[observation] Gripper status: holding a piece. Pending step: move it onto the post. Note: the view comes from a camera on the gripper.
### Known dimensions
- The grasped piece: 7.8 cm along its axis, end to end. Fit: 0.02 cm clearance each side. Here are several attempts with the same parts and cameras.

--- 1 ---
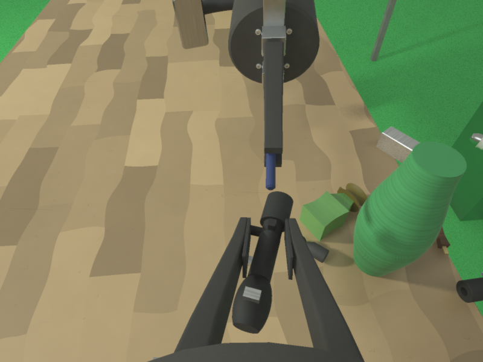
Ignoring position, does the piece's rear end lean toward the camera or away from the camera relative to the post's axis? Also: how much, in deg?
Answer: 7° toward
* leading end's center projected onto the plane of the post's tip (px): (280, 188)
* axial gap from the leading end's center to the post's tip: 8 mm

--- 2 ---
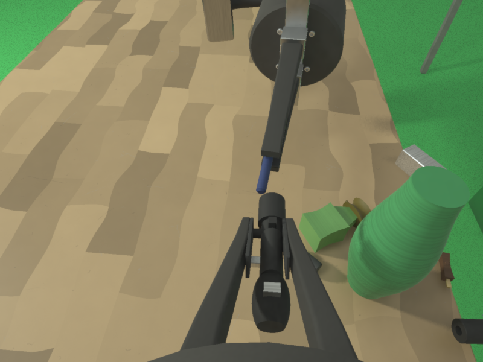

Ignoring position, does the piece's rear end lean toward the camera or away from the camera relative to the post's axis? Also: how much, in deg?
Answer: 14° toward
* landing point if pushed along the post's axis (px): (272, 198)
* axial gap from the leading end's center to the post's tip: 2 mm

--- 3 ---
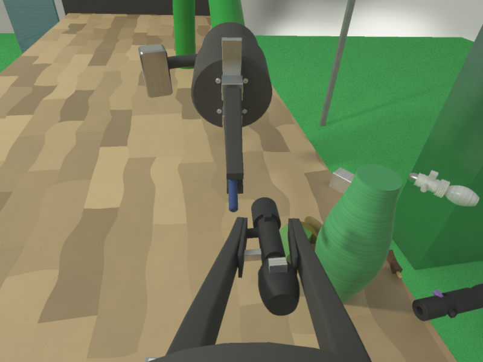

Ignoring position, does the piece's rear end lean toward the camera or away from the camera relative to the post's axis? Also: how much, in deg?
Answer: 18° toward
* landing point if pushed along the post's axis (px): (263, 201)
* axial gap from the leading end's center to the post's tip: 6 mm

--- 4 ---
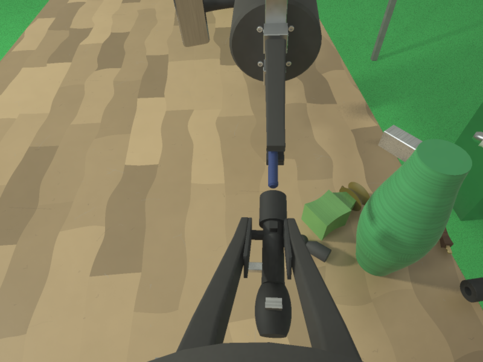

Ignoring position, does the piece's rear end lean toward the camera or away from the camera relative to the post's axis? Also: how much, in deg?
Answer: 0°
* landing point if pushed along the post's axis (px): (273, 186)
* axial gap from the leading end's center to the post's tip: 7 mm

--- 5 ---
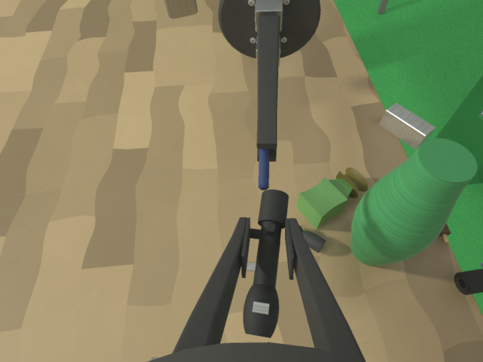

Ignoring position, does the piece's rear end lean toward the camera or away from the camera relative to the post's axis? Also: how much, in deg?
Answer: 0°
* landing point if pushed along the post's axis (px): (275, 193)
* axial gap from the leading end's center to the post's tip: 1 mm

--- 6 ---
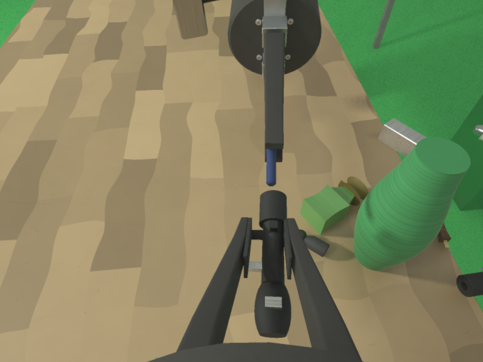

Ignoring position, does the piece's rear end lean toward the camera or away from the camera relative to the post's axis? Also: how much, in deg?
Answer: 3° toward
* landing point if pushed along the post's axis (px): (273, 185)
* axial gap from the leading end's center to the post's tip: 8 mm

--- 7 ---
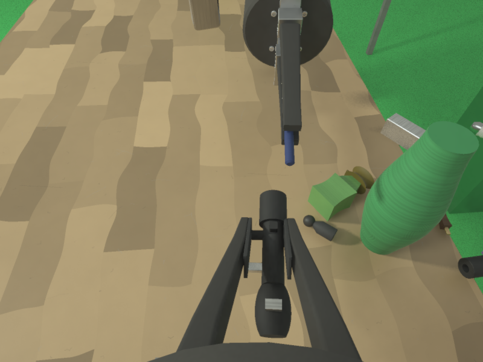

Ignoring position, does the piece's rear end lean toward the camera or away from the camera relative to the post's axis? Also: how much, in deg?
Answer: 0°
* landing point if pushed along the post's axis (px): (273, 163)
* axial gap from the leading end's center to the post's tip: 25 mm

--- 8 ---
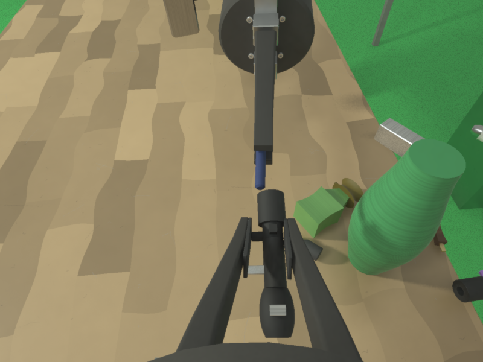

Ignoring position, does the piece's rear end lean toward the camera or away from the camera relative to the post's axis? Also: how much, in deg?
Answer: 7° away
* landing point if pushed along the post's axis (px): (270, 190)
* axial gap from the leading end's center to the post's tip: 3 mm
